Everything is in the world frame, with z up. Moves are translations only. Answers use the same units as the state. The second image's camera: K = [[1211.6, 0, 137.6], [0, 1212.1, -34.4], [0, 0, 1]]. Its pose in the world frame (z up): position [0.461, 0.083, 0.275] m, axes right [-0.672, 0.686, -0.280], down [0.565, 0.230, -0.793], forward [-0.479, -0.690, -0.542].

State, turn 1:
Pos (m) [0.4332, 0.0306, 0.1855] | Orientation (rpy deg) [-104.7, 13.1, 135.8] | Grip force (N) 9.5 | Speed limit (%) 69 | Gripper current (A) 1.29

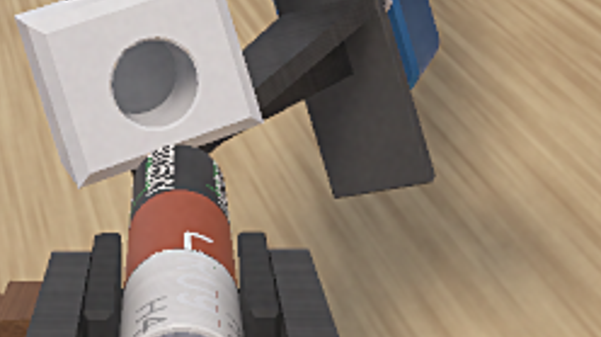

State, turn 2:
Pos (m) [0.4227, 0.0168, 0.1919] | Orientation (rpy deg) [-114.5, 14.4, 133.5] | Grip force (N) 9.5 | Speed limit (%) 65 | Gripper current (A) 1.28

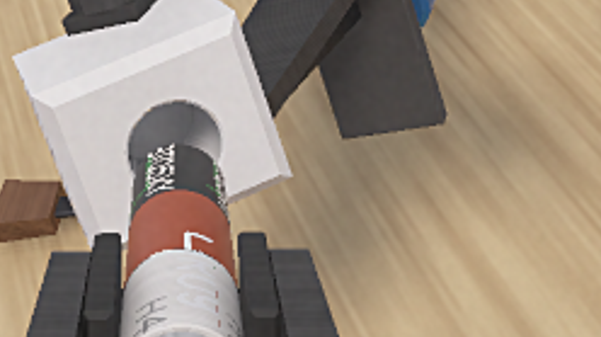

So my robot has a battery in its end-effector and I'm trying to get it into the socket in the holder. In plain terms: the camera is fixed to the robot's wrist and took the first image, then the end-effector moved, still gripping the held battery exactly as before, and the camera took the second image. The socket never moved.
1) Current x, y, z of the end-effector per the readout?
[0.4227, 0.0168, 0.1919]
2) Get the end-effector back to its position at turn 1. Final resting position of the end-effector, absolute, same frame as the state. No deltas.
[0.4332, 0.0306, 0.1855]
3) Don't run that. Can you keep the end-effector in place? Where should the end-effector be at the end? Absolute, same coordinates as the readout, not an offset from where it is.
[0.4227, 0.0168, 0.1919]
